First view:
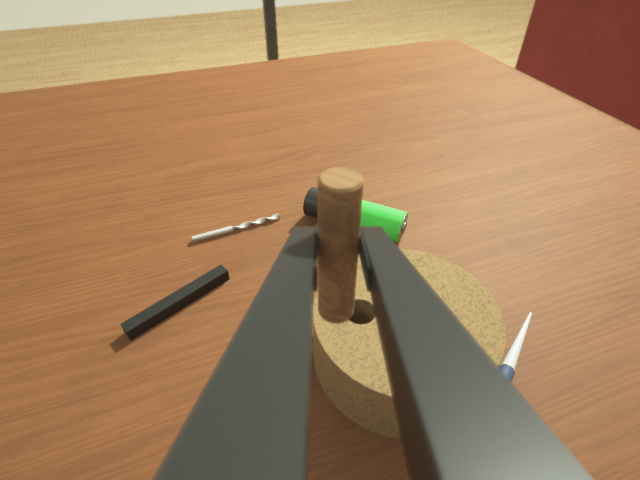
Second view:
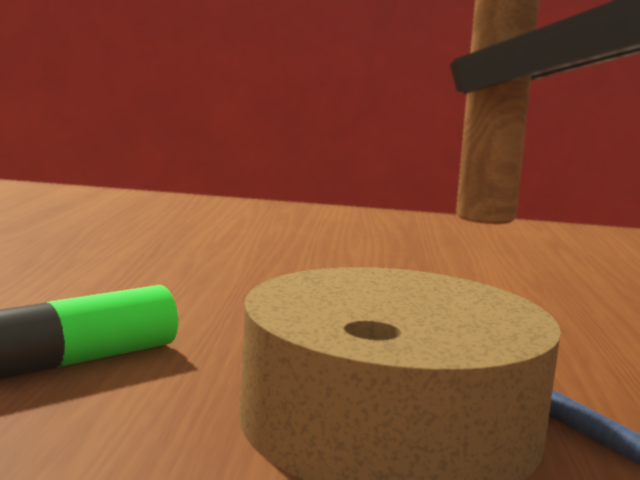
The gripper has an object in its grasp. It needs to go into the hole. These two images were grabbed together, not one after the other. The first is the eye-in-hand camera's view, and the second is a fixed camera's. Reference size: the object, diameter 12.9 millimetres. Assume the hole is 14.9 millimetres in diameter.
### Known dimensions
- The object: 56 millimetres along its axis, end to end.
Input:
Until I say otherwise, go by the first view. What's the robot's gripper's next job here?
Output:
Move the object 9.8 mm to the right and 29.7 mm away from the viewer. Then slide it straight in.
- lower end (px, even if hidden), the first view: (336, 310)
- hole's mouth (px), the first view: (360, 311)
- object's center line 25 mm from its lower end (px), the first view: (337, 260)
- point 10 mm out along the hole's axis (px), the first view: (361, 297)
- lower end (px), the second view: (485, 219)
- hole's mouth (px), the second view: (372, 330)
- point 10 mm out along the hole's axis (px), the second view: (375, 293)
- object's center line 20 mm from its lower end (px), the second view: (494, 127)
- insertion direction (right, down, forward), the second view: [-0.06, 0.97, 0.23]
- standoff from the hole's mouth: 35.6 mm
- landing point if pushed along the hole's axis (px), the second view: (468, 370)
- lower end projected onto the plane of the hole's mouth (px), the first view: (333, 365)
